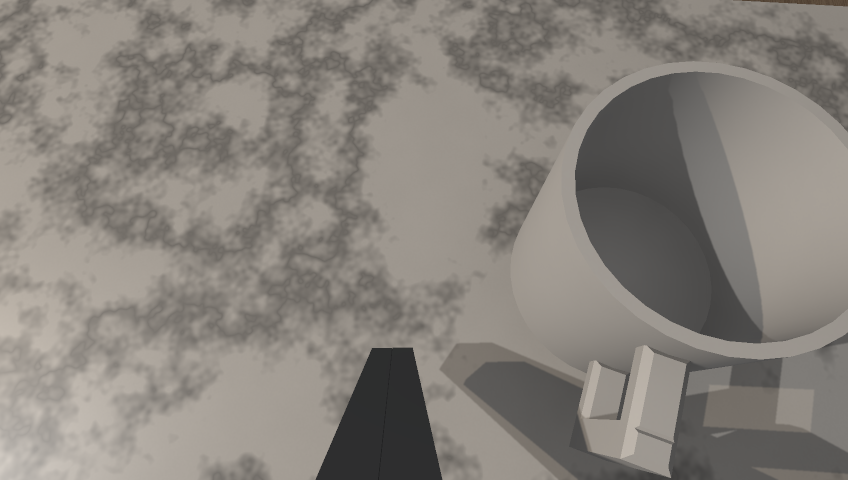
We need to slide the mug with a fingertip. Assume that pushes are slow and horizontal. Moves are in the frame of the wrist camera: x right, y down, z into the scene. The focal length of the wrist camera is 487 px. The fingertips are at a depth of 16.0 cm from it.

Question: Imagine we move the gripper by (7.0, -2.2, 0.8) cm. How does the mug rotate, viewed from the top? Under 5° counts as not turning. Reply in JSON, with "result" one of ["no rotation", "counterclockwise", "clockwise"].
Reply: {"result": "no rotation"}
